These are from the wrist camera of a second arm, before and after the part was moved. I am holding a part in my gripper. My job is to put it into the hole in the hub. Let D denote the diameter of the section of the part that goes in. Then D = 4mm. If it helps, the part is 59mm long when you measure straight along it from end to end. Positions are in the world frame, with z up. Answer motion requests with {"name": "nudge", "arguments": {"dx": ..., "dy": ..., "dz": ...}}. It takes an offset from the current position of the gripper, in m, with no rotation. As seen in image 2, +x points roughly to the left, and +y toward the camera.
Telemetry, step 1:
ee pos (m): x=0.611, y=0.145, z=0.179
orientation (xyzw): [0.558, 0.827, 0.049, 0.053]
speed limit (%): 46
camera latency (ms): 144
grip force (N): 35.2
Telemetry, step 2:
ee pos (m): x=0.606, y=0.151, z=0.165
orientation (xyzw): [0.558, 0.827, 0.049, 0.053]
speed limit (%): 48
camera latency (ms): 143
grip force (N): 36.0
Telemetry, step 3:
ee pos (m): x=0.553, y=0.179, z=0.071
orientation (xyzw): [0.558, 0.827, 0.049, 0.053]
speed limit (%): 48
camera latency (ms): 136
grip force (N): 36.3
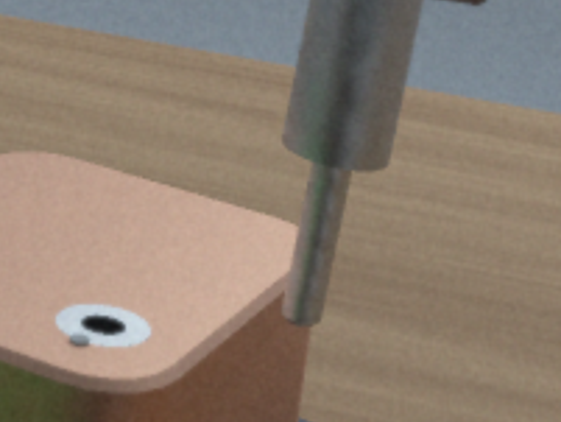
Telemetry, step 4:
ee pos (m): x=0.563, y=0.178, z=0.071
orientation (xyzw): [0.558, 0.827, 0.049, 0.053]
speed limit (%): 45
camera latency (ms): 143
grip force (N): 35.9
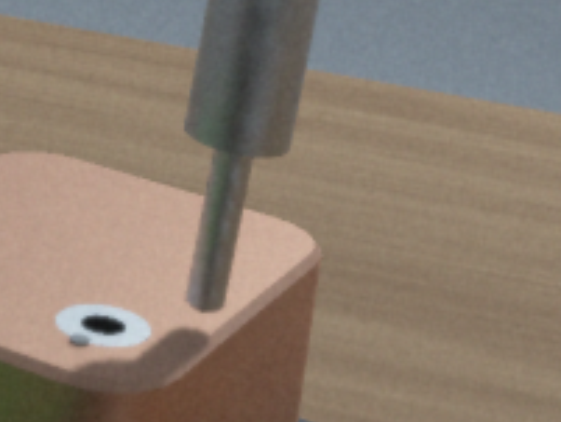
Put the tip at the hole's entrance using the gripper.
{"name": "nudge", "arguments": {"dx": 0.010, "dy": 0.002, "dz": -0.002}}
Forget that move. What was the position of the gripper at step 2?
x=0.606, y=0.151, z=0.165
